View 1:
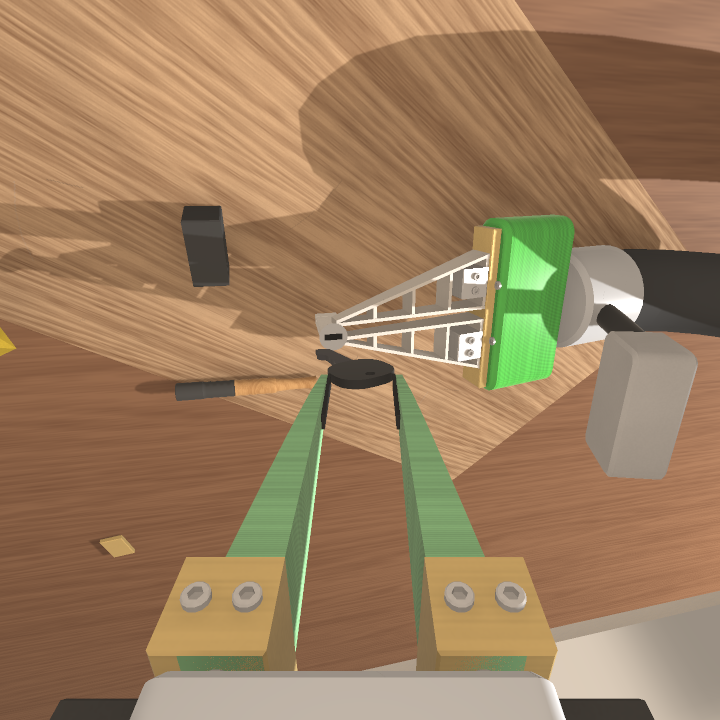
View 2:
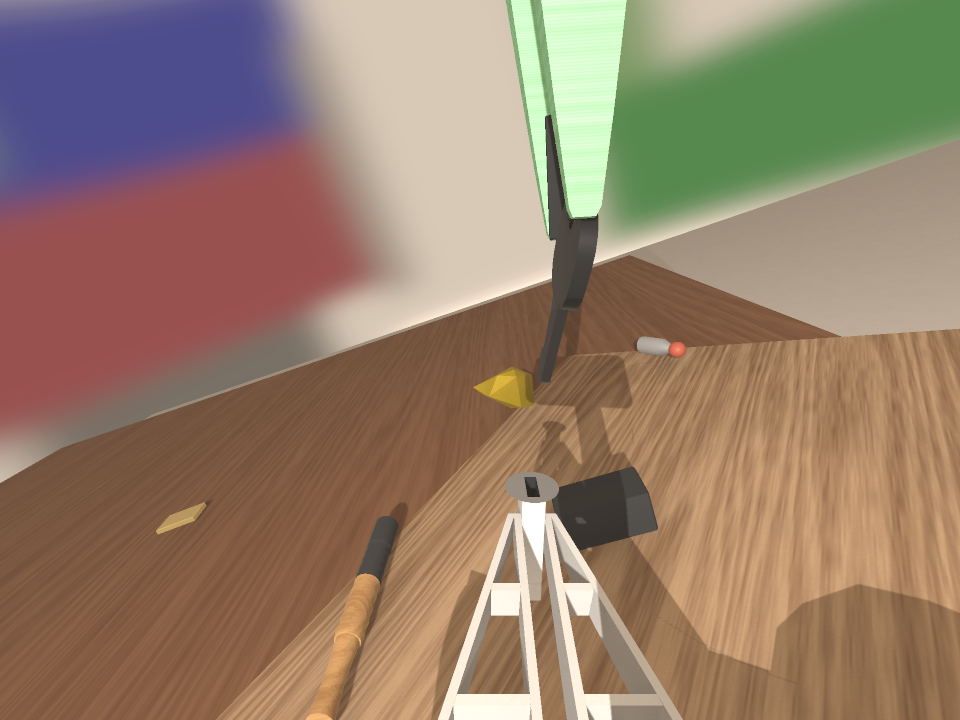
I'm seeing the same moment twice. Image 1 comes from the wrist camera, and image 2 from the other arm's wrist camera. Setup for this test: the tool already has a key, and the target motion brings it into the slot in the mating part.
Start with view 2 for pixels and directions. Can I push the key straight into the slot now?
Not yet. Swing the key's back end 8° left and 19° to the far side, pivoting on its leading end. Move the key 1 mm left and 11 mm to the near side. Then push it straight in.
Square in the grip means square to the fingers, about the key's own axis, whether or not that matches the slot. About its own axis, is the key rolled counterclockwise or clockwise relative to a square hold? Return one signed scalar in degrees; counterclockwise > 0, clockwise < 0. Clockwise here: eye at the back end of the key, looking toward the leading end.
3
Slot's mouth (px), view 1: [333, 336]
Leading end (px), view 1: [318, 351]
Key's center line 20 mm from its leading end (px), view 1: [339, 362]
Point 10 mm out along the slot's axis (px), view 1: [336, 343]
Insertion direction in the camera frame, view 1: [-0.20, -0.38, 0.90]
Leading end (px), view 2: [541, 379]
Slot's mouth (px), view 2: [531, 486]
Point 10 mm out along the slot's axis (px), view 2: [533, 453]
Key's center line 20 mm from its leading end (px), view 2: [556, 318]
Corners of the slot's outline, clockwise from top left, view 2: [524, 477], [535, 477], [540, 496], [527, 496]
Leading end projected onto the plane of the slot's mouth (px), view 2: [537, 465]
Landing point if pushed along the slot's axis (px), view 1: [312, 332]
